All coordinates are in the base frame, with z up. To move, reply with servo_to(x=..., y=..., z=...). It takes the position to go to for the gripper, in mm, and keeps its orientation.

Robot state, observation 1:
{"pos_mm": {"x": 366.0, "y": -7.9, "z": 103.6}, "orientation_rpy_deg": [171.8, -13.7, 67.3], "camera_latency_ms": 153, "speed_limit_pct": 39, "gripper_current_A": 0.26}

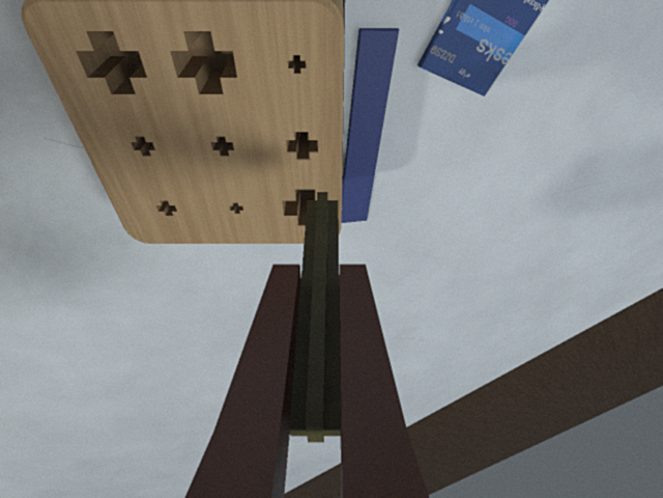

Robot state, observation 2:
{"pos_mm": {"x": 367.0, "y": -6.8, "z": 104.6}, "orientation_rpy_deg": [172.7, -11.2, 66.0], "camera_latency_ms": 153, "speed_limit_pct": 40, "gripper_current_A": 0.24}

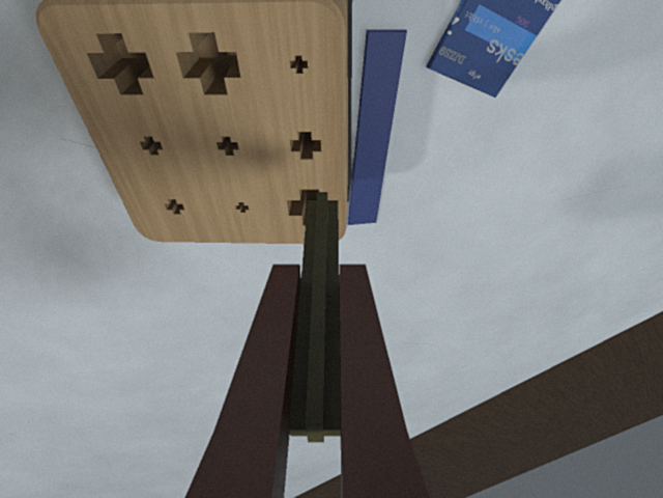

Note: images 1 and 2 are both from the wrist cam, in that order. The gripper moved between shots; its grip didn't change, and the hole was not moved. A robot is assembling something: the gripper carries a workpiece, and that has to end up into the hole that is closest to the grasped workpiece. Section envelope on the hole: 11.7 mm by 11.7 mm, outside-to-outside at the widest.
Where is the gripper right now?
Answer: {"x": 367.0, "y": -6.8, "z": 104.6}

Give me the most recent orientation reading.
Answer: [172.7, -11.2, 66.0]
